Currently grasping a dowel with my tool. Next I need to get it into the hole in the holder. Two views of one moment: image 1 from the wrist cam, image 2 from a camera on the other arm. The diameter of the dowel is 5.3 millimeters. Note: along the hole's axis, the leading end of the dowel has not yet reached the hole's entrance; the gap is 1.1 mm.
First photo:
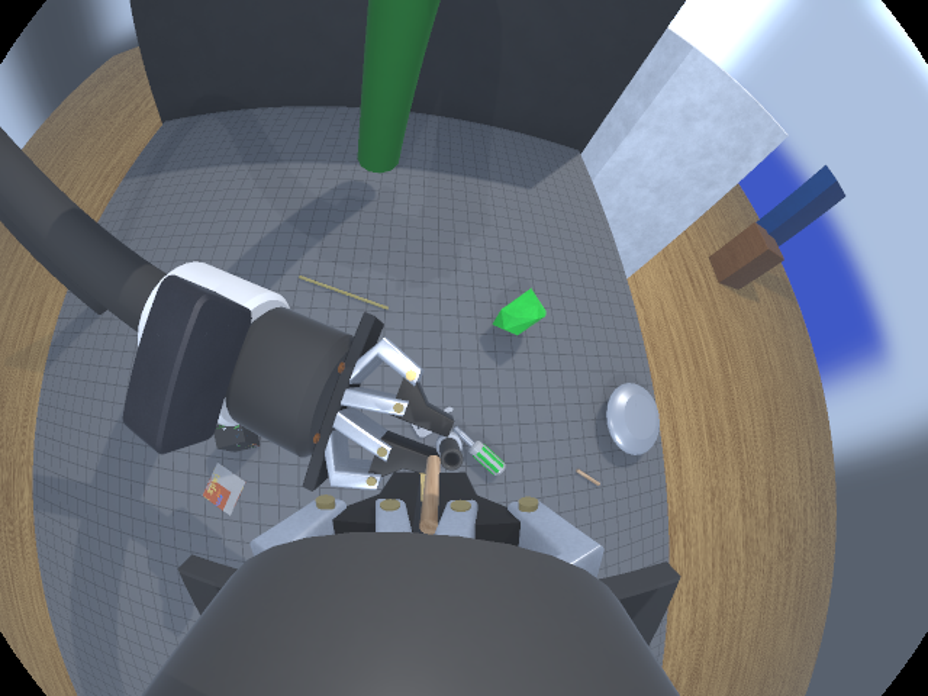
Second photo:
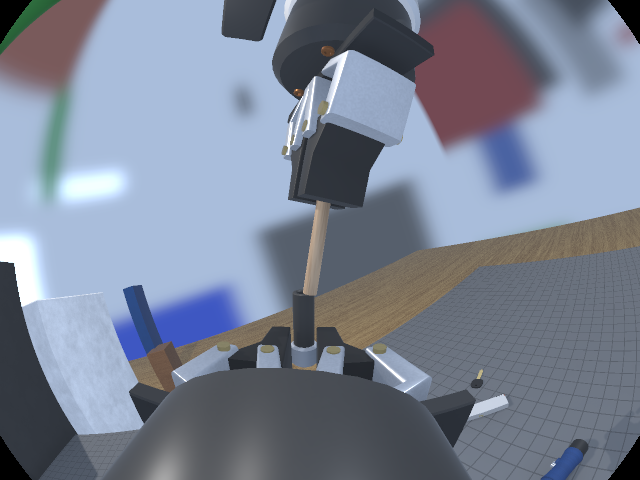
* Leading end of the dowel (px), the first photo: (433, 461)
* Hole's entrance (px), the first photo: (451, 459)
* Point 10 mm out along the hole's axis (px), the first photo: (453, 466)
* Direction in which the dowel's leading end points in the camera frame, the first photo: [-0.06, -0.07, 1.00]
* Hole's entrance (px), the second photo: (303, 291)
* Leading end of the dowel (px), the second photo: (309, 293)
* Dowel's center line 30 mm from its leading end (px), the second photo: (321, 215)
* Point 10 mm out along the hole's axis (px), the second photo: (303, 268)
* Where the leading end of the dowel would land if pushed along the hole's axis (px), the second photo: (309, 296)
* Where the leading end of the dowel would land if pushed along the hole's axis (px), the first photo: (433, 460)
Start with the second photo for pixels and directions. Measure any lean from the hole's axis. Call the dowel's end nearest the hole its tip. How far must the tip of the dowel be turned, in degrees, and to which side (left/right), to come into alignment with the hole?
8 degrees, right
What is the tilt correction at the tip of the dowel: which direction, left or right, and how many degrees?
Right, 8°
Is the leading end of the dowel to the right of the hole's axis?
Yes
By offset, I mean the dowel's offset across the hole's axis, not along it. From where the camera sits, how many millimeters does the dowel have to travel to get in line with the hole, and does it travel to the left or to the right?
2.5 mm, to the left
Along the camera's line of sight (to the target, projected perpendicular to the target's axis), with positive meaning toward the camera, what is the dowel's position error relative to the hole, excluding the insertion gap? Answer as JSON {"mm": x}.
{"mm": 6.7}
